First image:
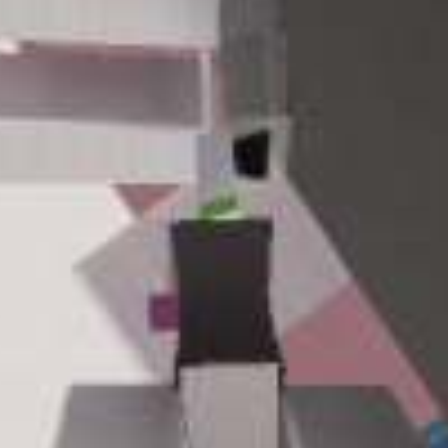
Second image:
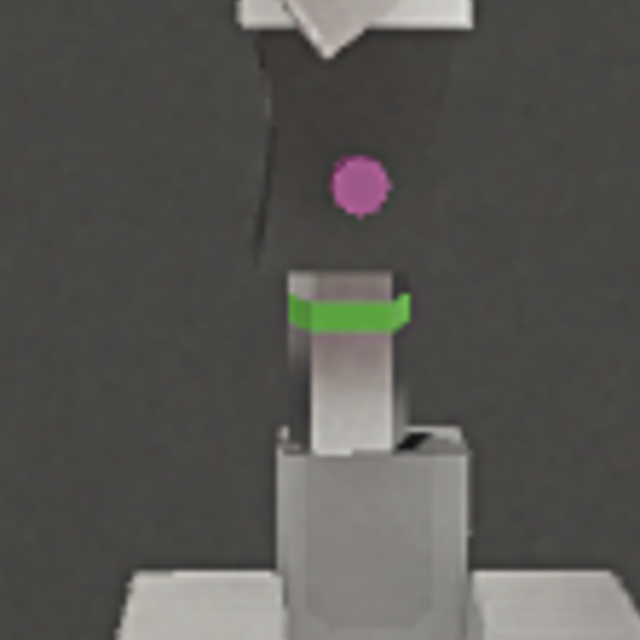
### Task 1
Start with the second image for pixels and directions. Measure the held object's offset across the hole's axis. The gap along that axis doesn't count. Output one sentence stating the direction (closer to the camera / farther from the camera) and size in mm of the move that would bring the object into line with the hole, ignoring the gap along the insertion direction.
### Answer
Move it 4 mm farther from the camera.
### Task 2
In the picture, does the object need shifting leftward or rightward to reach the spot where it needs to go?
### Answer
It needs shifting rightward.
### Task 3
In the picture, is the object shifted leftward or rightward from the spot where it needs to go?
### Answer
It's shifted leftward.
